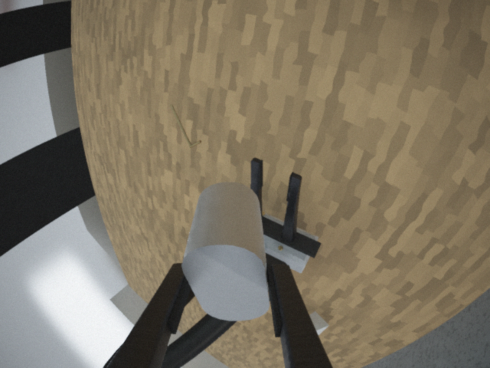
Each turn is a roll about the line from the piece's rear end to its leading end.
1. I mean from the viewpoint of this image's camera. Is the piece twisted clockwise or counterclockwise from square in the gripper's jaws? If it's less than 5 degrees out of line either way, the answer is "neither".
Counterclockwise
